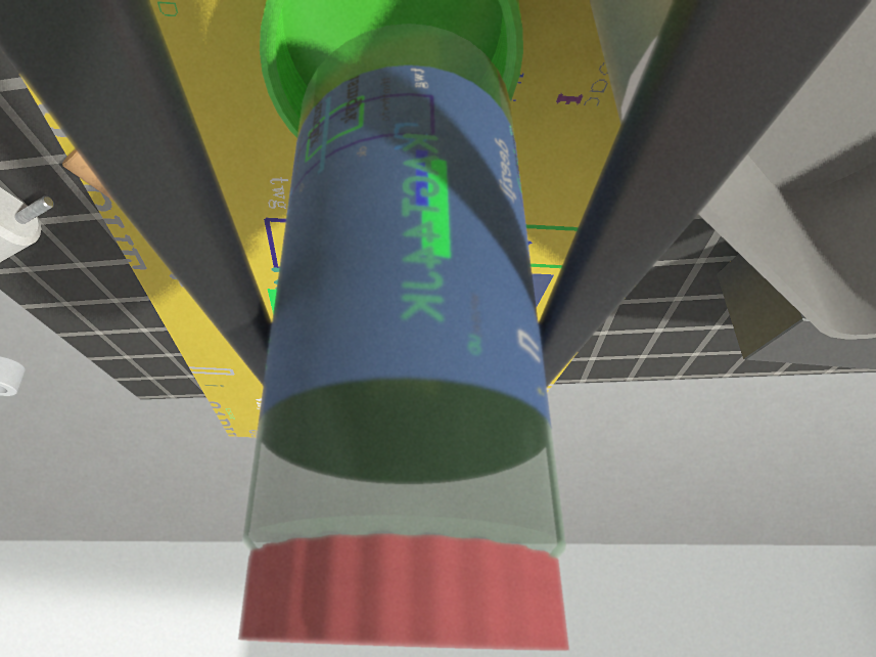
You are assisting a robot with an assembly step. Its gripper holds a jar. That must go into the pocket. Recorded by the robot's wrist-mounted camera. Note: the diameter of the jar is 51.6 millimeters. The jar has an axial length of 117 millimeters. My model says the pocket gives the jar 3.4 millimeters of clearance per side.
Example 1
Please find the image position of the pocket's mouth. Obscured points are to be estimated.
(390, 74)
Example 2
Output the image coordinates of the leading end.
(404, 128)
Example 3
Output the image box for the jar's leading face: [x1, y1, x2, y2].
[309, 28, 501, 201]
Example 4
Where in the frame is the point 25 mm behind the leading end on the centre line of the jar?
(404, 202)
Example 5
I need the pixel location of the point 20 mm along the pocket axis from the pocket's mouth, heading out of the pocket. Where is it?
(388, 127)
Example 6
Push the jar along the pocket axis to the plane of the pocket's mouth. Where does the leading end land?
(404, 92)
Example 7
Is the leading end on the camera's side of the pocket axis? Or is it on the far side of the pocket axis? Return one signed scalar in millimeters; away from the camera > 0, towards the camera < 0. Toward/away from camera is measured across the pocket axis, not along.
4.9
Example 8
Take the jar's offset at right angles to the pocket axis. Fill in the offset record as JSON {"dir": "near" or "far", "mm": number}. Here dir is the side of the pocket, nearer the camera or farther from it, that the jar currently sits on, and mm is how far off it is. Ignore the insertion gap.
{"dir": "far", "mm": 4.9}
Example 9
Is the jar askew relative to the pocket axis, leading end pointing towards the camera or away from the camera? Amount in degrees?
0°
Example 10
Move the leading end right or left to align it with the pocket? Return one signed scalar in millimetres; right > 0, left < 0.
-3.9
